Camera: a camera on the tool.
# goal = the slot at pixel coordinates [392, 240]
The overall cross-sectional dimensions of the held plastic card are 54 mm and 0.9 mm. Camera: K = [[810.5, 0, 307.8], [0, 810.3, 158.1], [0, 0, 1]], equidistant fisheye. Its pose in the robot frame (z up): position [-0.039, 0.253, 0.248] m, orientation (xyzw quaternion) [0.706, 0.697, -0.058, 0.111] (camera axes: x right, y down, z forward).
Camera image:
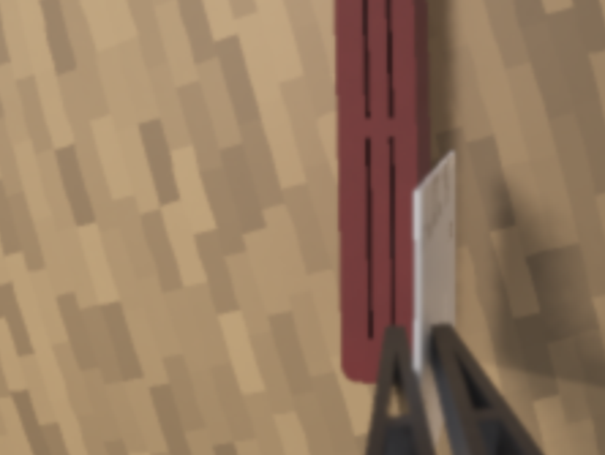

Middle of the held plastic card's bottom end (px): [453, 259]
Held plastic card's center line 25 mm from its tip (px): [446, 282]
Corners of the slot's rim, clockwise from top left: [388, 140], [394, 140], [395, 336], [390, 336]
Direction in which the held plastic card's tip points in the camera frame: [0.23, -0.08, 0.97]
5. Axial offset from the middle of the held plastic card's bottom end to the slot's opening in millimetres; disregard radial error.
Hard to tell from nearly end-on: about 4 to 26 mm. A look from the side would help.
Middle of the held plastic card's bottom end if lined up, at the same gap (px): [386, 248]
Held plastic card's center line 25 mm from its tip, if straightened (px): [446, 282]
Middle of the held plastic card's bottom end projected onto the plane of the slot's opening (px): [456, 251]
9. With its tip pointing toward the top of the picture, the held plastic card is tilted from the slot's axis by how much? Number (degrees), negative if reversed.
0
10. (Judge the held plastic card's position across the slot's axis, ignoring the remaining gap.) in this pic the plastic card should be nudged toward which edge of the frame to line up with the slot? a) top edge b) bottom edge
a
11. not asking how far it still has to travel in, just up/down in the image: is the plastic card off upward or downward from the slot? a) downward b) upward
a
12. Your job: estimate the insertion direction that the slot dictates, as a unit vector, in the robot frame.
[0.00, 0.00, -1.00]
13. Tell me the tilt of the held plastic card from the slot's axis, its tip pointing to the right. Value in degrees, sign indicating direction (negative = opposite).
0
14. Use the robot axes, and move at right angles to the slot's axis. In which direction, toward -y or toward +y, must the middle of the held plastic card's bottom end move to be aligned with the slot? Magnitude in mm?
16.7 mm -y
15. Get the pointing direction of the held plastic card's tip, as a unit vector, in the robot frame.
[0.00, 0.00, -1.00]
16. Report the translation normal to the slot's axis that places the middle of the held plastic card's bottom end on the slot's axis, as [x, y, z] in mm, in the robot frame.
[-2.8, -16.7, 0.0]
